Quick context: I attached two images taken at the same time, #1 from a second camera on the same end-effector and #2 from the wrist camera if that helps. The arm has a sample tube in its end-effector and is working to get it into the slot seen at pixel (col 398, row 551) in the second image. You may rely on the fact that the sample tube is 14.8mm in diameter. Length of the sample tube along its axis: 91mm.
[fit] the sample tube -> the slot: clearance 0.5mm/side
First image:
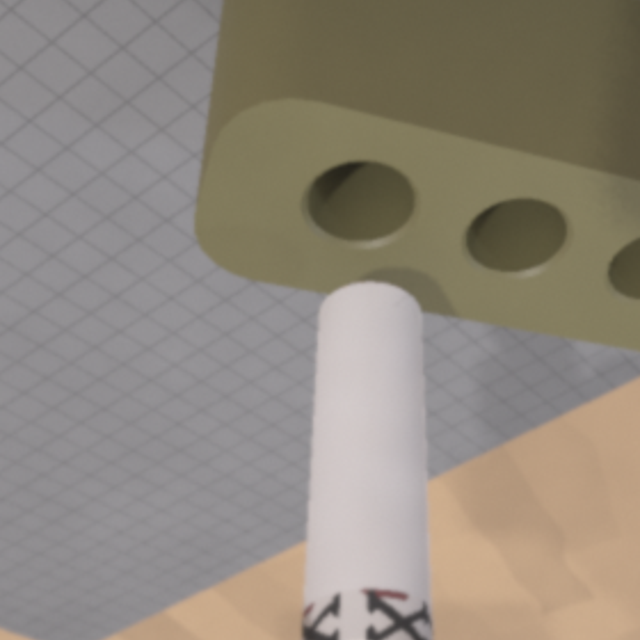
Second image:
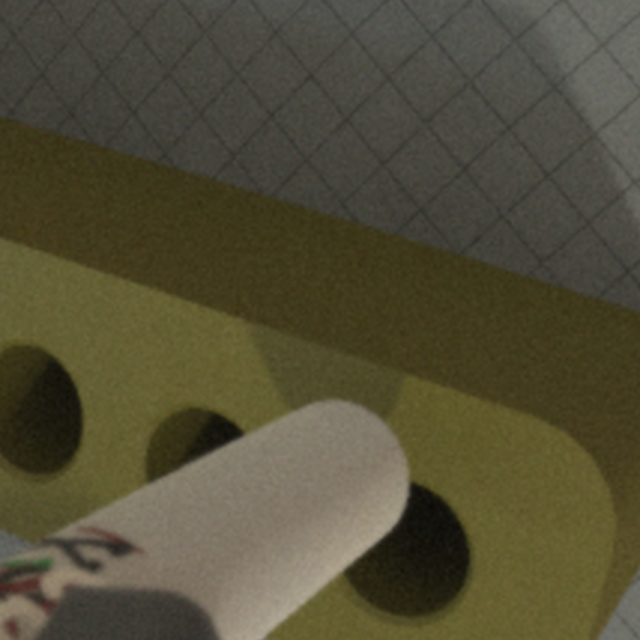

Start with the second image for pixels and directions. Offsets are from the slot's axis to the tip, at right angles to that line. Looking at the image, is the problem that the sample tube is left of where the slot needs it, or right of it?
It's left of it.
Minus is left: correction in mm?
0.9 mm
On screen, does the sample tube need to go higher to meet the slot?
No
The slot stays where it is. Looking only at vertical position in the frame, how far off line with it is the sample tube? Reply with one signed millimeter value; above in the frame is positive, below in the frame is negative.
+11.6 mm
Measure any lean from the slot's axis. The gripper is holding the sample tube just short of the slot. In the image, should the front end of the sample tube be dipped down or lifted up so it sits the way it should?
up
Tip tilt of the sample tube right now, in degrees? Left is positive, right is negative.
+2.5°
